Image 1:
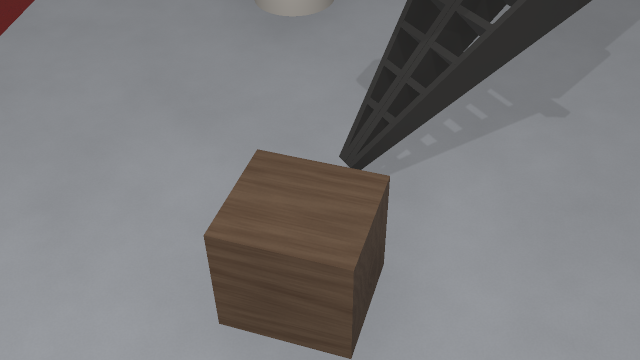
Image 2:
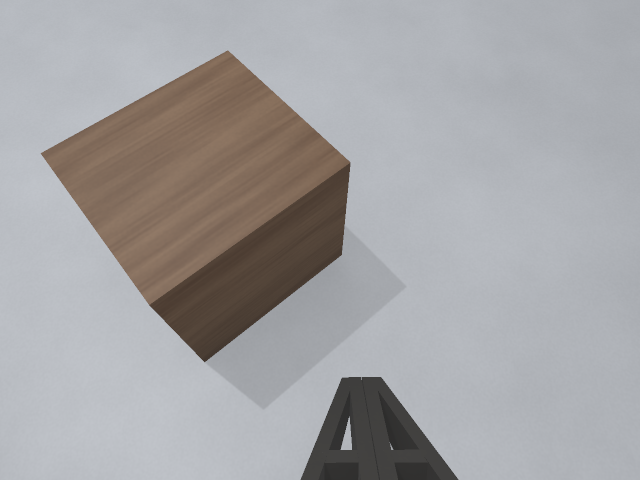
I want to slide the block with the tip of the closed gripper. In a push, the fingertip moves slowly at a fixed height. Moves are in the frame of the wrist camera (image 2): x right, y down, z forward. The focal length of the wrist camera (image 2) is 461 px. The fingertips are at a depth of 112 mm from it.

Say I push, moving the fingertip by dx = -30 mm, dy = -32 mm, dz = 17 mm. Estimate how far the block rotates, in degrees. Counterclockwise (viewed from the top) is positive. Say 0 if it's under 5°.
0

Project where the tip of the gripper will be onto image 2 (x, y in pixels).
(248, 252)
